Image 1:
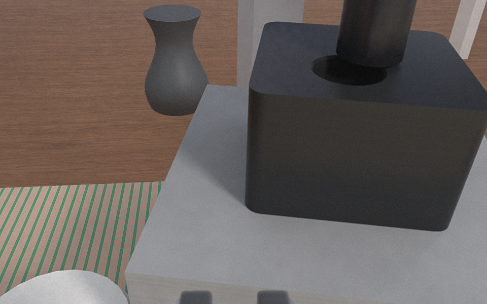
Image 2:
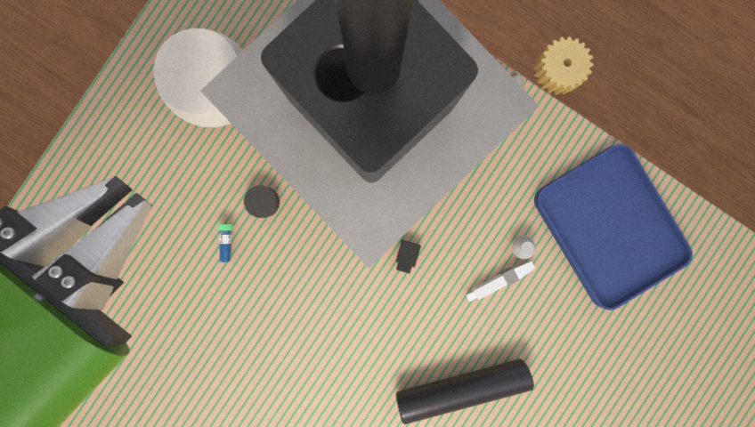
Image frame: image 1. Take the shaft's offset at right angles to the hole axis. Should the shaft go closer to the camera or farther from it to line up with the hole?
Closer

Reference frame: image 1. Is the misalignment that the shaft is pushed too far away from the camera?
Yes

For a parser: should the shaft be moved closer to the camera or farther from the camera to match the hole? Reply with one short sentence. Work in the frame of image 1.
It should be moved closer to the camera.

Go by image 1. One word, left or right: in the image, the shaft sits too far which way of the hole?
right

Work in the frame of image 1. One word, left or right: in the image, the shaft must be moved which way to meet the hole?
left
